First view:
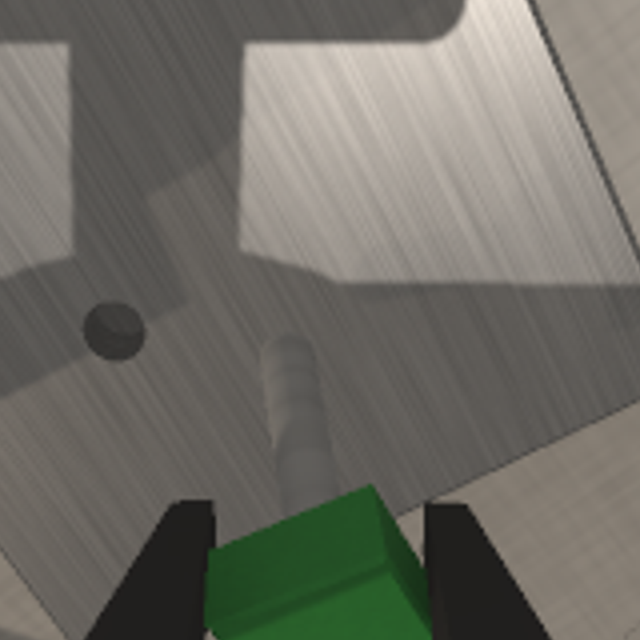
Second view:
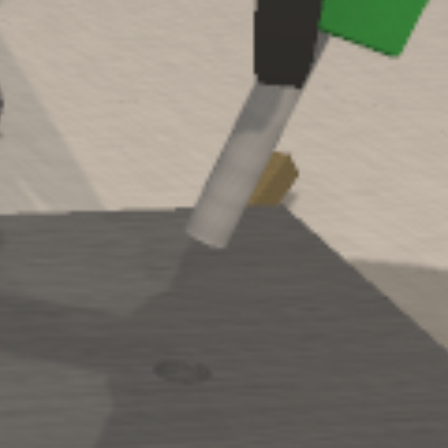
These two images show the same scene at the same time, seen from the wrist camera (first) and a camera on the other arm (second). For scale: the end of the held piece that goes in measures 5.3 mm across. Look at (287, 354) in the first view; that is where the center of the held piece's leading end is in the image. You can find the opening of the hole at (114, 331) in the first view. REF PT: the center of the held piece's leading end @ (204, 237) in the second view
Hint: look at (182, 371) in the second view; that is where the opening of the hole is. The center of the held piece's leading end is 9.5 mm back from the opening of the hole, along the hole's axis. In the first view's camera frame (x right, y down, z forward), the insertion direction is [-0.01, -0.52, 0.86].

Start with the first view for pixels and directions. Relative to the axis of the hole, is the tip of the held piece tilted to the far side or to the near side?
near side
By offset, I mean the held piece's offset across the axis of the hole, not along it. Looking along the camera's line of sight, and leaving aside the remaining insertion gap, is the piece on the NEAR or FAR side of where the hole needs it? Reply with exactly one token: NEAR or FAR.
NEAR
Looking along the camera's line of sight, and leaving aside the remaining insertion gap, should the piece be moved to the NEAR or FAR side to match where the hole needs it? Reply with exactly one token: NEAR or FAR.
FAR
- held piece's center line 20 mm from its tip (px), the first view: (311, 498)
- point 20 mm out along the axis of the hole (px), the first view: (86, 405)
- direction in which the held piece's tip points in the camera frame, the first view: [-0.13, -0.76, 0.64]
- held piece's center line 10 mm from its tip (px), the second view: (241, 162)
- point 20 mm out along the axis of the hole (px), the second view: (198, 204)
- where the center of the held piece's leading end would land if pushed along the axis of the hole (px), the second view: (197, 309)
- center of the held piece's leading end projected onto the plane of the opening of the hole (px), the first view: (289, 323)
